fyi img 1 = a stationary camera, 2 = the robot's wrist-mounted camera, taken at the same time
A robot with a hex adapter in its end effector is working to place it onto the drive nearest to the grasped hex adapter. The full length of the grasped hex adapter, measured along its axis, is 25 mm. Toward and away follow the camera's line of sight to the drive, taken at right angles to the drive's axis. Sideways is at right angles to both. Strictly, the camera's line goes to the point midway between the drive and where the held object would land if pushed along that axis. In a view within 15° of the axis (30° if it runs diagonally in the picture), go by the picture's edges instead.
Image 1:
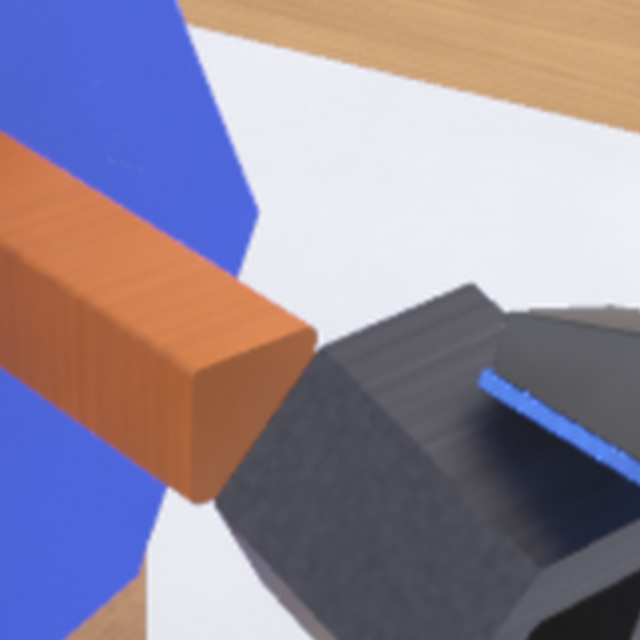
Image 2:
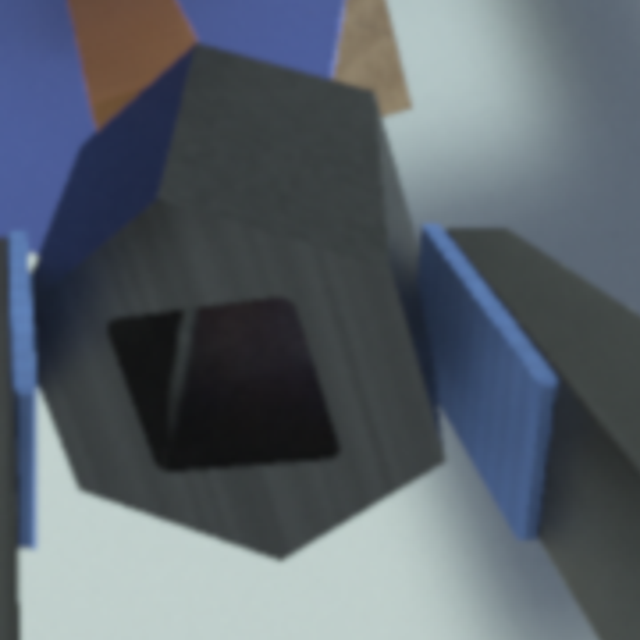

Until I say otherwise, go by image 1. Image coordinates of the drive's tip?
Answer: [254, 416]
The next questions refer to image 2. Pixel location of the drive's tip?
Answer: [168, 143]
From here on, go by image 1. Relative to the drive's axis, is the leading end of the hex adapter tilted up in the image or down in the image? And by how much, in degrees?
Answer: 11 degrees up
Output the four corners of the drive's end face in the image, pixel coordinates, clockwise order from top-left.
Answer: [192, 371], [317, 322], [314, 457], [191, 510]
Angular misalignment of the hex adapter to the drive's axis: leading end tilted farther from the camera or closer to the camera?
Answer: Closer
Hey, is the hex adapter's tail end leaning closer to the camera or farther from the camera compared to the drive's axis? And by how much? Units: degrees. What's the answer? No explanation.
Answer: 12 degrees farther
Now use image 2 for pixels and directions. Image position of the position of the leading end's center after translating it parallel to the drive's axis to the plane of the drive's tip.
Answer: [216, 130]
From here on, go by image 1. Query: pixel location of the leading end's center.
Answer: [363, 432]
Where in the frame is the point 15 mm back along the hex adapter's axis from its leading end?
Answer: [488, 561]
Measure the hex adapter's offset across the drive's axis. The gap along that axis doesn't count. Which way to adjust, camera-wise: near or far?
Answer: Far.
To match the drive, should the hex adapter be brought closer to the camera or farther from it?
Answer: Farther
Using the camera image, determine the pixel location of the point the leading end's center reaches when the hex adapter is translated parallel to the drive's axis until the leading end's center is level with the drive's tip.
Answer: [256, 362]
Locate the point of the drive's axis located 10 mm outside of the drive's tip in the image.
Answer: [334, 469]
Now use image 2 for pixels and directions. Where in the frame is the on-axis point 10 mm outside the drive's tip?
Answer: [184, 190]
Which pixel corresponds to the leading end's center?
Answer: [245, 192]
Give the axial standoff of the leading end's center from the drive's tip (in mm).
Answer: 13.3
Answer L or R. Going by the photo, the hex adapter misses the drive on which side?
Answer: R
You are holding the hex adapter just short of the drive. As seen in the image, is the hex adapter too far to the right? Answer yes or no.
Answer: Yes
